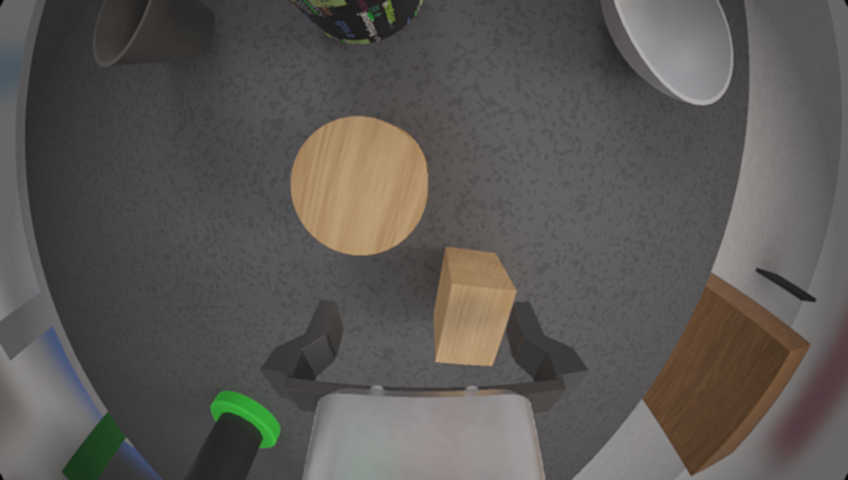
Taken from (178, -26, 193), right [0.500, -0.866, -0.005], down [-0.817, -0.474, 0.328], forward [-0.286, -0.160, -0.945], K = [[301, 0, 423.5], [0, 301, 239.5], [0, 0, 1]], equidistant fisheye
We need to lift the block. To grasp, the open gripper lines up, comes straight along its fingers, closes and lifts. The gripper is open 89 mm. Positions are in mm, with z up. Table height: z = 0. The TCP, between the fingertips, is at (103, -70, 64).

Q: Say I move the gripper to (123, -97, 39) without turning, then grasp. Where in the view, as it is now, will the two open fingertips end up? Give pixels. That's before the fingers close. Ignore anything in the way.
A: (407, 287) and (552, 285)

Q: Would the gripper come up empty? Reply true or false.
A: false

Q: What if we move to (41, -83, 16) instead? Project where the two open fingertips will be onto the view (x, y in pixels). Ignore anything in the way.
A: (341, 345) and (458, 347)

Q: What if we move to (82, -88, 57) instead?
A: (358, 346) and (509, 346)

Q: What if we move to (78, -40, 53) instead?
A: (286, 310) and (436, 316)

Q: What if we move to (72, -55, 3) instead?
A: (328, 291) and (448, 293)

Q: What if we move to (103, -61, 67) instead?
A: (324, 311) and (498, 313)

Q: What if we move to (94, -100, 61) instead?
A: (385, 347) and (538, 343)

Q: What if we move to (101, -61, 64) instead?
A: (324, 309) and (494, 311)

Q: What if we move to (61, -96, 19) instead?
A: (366, 337) and (488, 337)
